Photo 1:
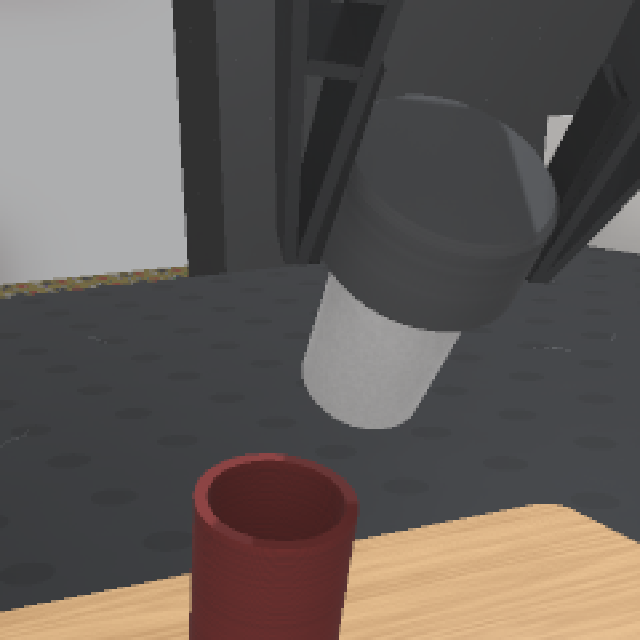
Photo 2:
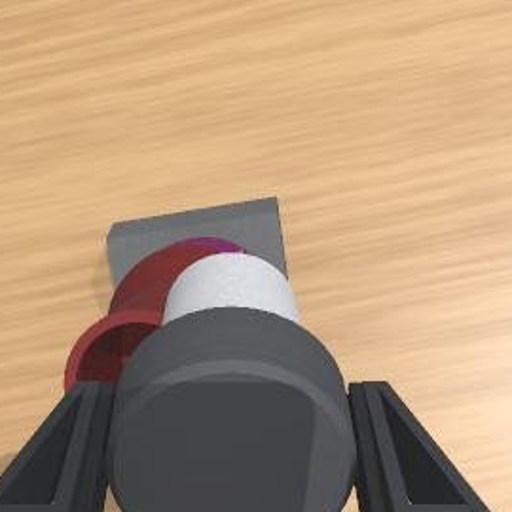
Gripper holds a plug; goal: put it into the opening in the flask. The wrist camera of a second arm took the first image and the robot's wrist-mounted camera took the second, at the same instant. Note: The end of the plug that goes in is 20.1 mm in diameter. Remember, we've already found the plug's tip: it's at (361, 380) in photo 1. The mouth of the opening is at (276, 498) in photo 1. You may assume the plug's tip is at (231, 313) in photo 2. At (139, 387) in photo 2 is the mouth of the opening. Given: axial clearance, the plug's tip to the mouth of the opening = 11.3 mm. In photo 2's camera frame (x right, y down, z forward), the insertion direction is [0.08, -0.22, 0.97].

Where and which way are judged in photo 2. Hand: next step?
Swing the plug's back end 5 degrees left and 20 degrees up in the image, pivoting on its tip. Move the plug 15.4 mm left and 13.3 mm down in the image. Then push it straight in.
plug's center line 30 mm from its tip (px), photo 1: (431, 221)
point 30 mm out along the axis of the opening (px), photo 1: (295, 304)
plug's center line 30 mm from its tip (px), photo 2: (231, 432)
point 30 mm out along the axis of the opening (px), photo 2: (99, 433)
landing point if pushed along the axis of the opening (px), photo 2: (237, 303)
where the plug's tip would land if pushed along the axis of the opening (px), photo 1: (352, 445)
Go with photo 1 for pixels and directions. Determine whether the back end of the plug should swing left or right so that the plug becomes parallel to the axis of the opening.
left
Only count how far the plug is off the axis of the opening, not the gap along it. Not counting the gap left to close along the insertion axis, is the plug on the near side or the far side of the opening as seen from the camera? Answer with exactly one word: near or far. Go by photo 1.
far
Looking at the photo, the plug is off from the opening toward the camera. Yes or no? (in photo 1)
No
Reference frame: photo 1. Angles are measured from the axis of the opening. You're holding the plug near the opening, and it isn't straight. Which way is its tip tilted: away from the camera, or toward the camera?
away
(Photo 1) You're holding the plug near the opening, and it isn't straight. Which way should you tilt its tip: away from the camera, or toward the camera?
toward
